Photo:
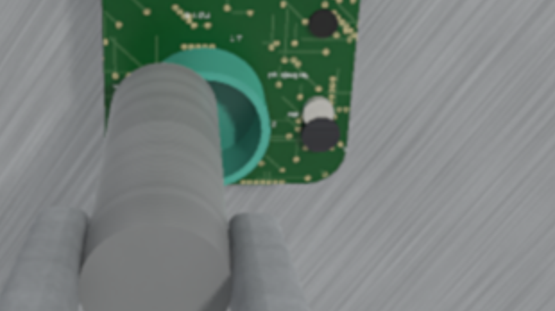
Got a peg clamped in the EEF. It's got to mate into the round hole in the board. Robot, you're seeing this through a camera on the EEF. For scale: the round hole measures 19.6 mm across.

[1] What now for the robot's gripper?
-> Move the peg 6.8 mm to the right and 4.1 mm away from the viewer. Then slide it straight in.
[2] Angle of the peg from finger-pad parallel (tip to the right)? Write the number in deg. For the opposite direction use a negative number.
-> 0
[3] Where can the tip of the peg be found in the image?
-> (164, 111)
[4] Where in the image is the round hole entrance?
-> (204, 132)
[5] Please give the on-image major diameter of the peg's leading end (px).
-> 106 px
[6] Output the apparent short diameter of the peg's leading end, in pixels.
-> 94 px
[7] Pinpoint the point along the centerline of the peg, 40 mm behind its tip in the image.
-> (156, 266)
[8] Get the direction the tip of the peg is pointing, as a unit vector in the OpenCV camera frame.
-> [-0.05, -0.34, 0.94]
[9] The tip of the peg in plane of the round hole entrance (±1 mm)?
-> yes
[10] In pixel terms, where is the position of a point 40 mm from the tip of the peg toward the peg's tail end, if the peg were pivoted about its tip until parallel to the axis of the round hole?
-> (156, 266)
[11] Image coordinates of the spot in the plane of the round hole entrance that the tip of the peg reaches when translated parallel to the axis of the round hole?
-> (164, 110)
